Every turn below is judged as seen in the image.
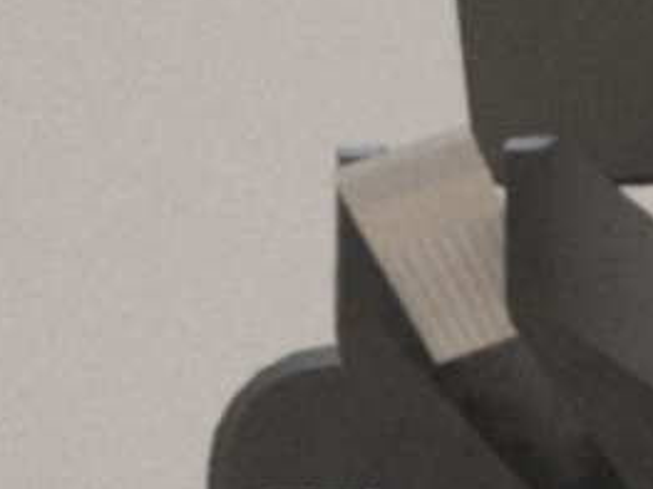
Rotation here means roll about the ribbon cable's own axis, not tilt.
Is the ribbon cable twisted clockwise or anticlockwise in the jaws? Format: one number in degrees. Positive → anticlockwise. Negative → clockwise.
+20
